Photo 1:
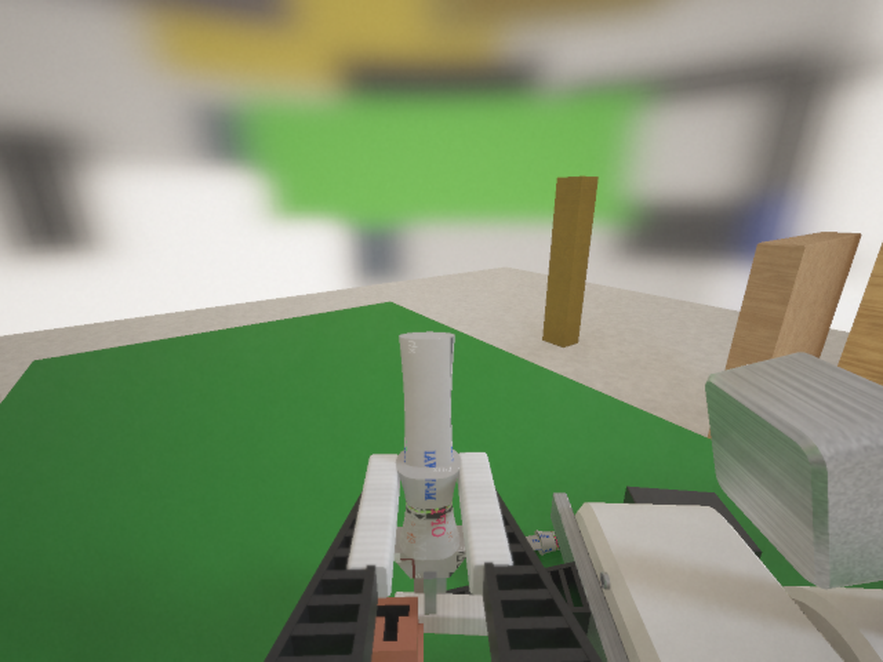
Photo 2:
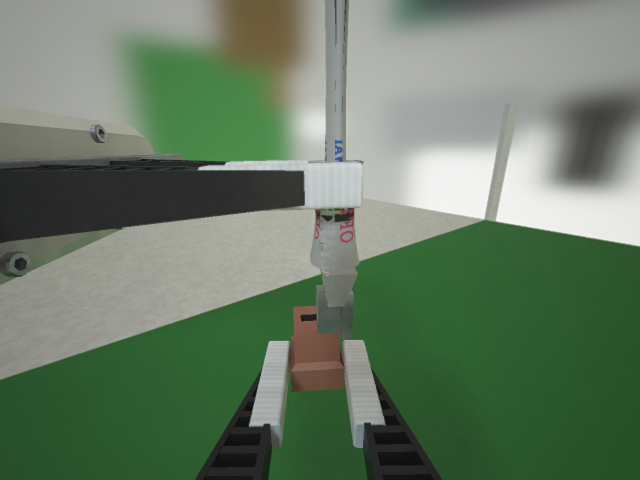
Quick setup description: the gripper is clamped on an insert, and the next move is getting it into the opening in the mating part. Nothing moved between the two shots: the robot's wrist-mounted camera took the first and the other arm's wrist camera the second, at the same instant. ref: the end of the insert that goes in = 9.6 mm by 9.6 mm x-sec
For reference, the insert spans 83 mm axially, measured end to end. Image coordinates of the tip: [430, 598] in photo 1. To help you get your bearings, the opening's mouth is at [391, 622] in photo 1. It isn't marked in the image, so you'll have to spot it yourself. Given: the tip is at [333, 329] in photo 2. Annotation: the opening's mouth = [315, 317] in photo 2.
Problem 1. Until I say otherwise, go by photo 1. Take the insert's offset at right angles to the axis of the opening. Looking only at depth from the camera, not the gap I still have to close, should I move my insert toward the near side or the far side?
Toward the near side.

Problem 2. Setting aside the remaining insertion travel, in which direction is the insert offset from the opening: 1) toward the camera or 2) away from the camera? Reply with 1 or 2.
2

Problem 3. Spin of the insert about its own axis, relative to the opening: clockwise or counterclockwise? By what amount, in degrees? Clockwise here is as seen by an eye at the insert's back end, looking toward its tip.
0.0°

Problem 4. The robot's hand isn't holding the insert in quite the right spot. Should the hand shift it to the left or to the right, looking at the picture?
It should shift it to the left.

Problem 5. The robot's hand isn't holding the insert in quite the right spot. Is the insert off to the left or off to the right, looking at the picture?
It's off to the right.
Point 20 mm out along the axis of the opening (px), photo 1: [388, 570]
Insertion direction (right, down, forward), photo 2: [0.01, 0.95, 0.30]
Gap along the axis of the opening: 3 mm
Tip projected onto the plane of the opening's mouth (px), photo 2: [333, 337]
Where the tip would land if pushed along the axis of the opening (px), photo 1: [430, 605]
